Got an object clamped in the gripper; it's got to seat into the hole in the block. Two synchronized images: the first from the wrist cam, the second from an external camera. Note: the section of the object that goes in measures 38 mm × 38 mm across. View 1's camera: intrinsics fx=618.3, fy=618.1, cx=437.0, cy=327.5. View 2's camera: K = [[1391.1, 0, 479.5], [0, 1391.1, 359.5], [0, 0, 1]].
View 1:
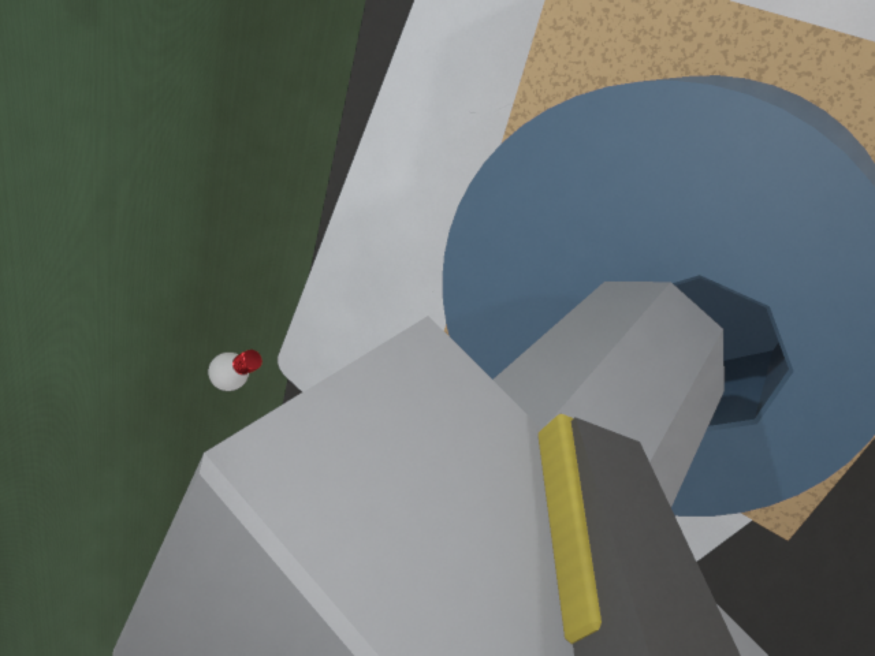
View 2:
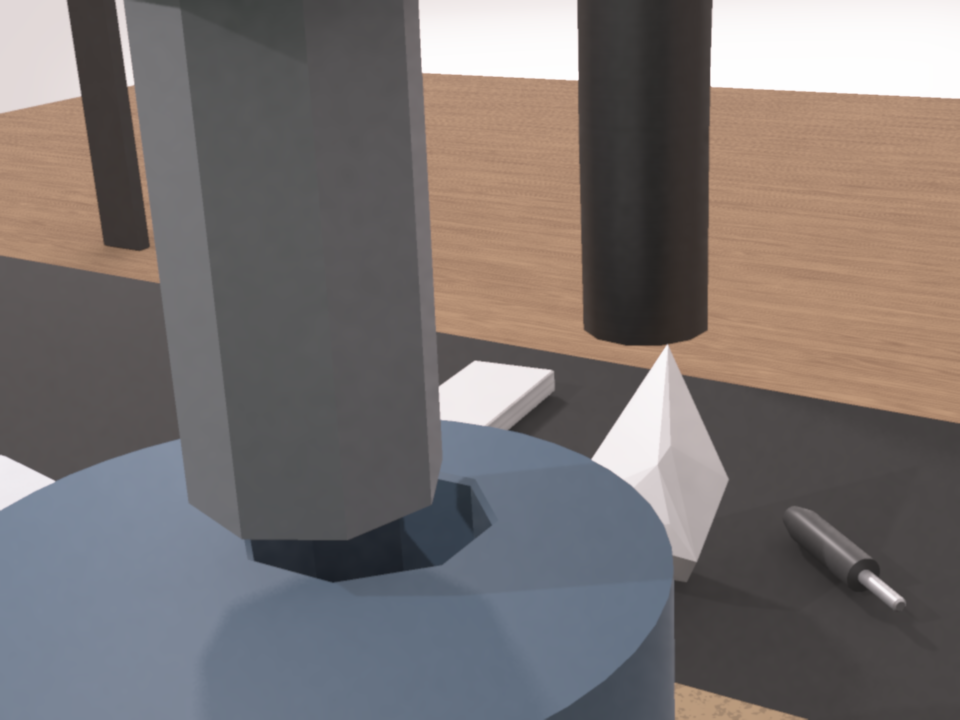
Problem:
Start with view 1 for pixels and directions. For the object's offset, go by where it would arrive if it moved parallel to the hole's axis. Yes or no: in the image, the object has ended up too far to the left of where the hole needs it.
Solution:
Yes
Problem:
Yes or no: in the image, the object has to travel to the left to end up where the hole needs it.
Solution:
No
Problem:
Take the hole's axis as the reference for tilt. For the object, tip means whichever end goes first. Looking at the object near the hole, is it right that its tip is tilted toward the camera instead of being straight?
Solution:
Yes
